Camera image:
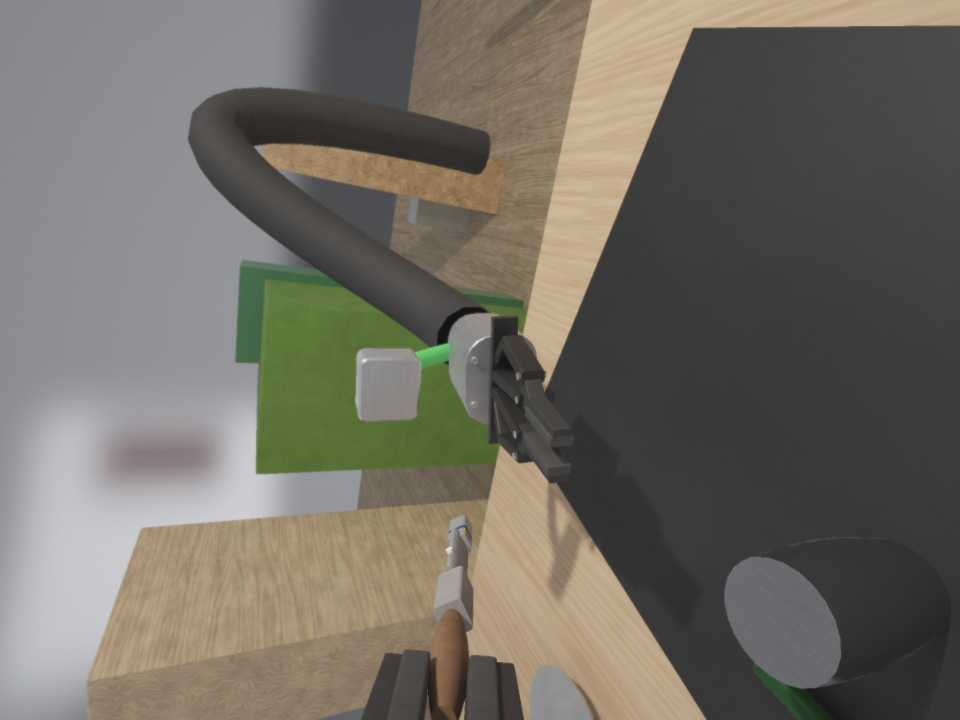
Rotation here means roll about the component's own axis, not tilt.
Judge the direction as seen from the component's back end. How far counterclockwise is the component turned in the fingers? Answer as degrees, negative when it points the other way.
28.9

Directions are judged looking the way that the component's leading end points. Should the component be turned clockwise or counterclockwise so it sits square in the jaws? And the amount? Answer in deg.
clockwise, 28.9°

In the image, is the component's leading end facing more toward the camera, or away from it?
away

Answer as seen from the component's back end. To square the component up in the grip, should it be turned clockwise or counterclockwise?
clockwise

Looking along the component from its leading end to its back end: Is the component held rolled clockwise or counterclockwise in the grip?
clockwise
